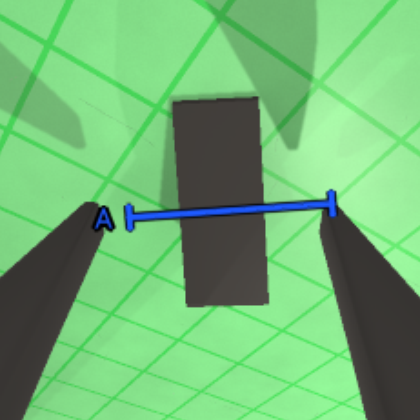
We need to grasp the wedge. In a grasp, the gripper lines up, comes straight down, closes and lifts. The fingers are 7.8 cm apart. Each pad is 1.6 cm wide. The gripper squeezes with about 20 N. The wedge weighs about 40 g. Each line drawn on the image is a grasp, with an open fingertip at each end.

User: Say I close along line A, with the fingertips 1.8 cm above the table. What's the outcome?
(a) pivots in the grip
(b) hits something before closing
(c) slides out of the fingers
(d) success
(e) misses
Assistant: d
